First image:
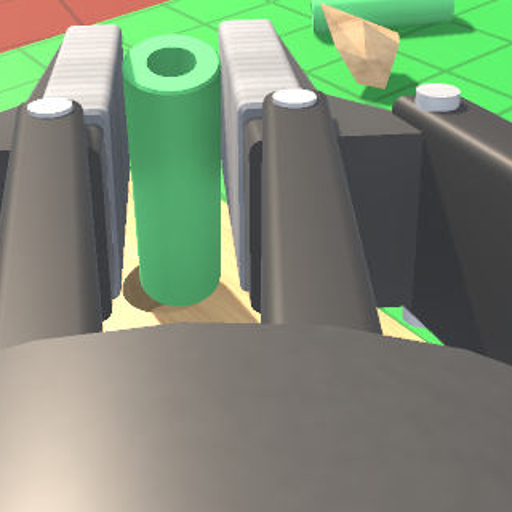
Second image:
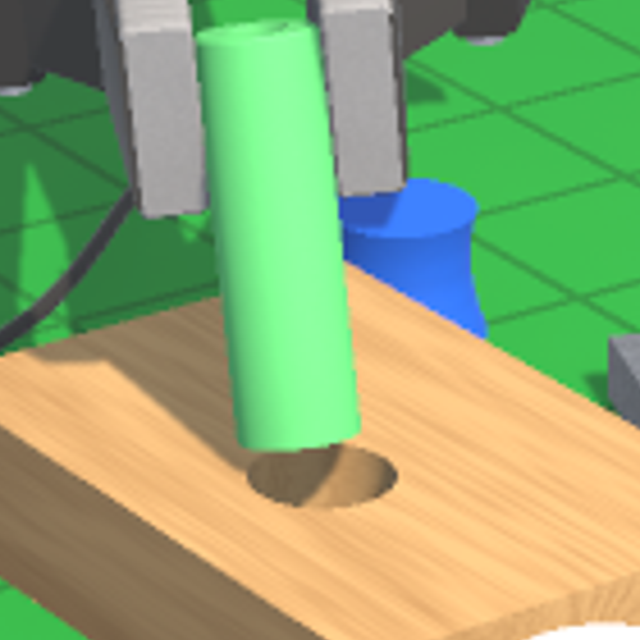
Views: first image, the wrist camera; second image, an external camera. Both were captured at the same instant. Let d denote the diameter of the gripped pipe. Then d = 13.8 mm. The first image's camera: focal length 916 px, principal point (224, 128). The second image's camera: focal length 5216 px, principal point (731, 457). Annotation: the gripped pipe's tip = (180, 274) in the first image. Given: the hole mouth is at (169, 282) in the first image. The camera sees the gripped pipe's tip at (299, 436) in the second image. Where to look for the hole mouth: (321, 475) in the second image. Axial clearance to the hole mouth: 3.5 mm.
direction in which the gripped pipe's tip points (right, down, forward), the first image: [0.00, 0.75, 0.66]

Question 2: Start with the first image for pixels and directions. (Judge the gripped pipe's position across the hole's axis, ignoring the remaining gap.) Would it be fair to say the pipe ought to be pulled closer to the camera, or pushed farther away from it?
pushed

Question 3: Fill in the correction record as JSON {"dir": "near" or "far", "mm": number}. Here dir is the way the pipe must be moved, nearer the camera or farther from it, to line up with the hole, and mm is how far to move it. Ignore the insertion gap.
{"dir": "far", "mm": 3}
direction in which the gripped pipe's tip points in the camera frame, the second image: [0.09, 0.97, 0.22]
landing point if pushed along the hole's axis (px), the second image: (299, 464)
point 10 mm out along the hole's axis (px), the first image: (161, 235)
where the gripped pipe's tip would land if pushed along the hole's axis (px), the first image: (182, 290)
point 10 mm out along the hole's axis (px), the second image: (322, 393)
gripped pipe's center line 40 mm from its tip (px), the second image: (260, 78)

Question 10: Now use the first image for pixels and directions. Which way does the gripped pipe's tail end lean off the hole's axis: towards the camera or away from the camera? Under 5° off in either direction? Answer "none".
towards

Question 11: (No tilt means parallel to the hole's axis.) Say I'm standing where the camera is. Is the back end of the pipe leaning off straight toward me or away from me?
Toward

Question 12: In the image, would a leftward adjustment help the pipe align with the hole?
Yes

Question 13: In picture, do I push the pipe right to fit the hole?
No
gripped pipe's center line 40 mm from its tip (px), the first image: (172, 92)

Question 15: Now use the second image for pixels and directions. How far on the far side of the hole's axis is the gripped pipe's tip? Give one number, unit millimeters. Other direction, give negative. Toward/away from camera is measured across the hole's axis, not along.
3
